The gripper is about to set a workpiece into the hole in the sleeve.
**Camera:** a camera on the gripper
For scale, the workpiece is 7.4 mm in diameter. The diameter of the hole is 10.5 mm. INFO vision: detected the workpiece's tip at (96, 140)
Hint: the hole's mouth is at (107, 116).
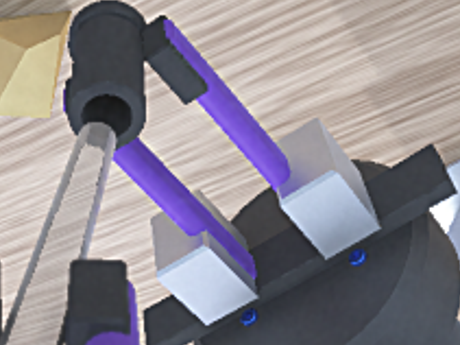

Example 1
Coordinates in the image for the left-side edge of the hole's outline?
(81, 115)

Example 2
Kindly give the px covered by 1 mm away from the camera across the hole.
4.2

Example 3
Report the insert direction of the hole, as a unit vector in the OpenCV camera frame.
[0.03, -0.55, 0.84]

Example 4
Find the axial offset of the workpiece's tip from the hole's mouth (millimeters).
13

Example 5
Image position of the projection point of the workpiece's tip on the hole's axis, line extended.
(106, 151)

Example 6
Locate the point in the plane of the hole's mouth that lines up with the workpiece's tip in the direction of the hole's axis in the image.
(98, 106)

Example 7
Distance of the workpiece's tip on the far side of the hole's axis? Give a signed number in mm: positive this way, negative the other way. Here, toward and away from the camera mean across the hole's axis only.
-2

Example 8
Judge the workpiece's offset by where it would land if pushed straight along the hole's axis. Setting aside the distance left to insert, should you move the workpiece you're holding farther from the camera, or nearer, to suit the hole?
Farther

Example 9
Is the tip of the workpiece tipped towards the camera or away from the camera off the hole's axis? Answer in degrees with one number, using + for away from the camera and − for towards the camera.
15

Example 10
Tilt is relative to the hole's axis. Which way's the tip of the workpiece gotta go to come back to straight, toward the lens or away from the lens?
Toward

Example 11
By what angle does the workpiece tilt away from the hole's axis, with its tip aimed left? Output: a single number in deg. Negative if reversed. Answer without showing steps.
-5

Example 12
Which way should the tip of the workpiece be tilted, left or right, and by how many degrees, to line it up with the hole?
Left, 5 degrees
